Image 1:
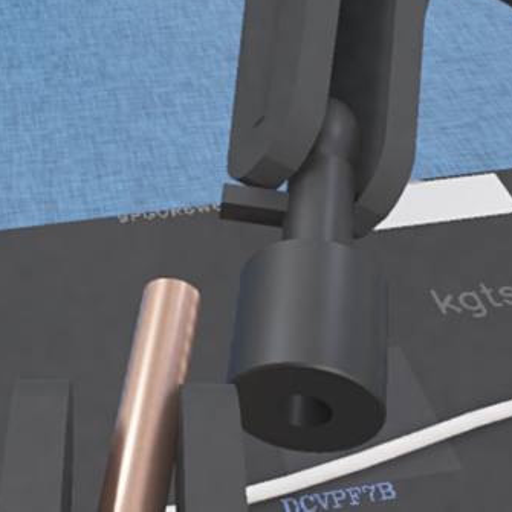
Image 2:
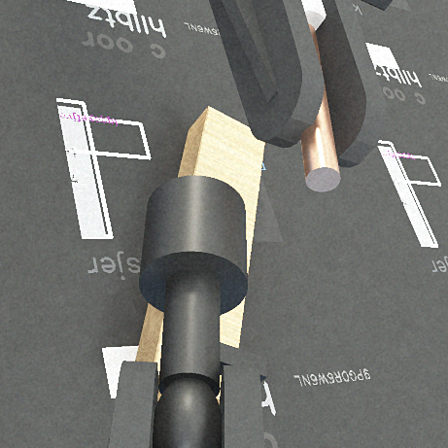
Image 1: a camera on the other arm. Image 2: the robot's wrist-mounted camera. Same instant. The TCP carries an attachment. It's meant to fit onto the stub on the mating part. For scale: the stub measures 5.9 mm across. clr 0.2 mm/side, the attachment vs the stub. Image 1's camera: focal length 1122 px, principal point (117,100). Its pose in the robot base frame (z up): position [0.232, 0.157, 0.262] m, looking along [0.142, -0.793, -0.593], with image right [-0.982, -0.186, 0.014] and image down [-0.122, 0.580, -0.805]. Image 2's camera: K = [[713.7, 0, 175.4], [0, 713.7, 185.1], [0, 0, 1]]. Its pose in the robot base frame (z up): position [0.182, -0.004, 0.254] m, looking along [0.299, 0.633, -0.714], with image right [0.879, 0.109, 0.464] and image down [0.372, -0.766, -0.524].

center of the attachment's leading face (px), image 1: (303,411)
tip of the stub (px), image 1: (172,296)
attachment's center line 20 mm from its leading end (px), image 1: (314,269)
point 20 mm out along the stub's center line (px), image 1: (199,156)
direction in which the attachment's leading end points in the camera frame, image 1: [-0.18, 0.68, -0.71]
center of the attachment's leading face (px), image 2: (196,209)
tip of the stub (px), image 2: (323,179)
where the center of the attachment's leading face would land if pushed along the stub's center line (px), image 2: (196,209)
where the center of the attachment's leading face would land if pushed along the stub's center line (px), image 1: (303,412)

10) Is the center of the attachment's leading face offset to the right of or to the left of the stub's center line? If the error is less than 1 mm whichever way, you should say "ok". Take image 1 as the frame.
right

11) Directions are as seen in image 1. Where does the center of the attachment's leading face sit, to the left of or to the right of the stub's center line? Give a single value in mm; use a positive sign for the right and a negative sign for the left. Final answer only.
15.1

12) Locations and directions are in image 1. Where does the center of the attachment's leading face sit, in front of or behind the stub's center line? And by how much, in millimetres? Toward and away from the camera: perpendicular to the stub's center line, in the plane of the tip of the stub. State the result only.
17.4 mm behind

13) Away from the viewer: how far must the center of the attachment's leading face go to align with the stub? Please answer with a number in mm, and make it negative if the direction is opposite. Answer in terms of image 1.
-17.4

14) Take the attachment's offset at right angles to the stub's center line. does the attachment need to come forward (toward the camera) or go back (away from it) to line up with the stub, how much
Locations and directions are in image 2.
forward, 5.8 mm

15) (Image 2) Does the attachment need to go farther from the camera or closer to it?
Closer to the camera, by 5.8 mm.
